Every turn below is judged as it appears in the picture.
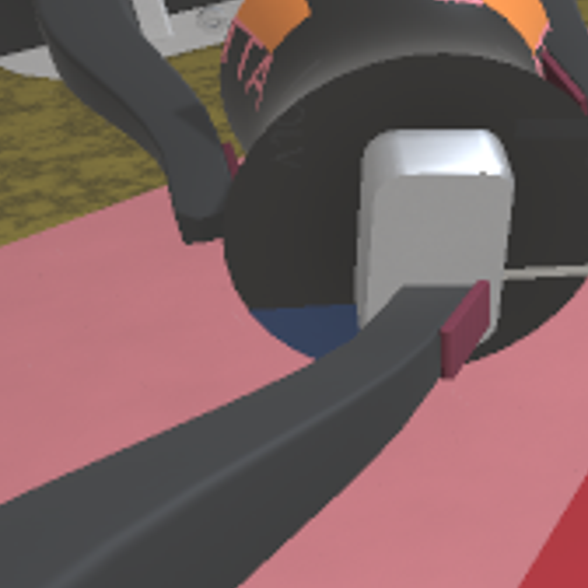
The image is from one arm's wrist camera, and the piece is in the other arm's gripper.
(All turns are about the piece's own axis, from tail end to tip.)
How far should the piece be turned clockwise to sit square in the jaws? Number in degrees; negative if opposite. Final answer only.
-14
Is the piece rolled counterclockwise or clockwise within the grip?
clockwise
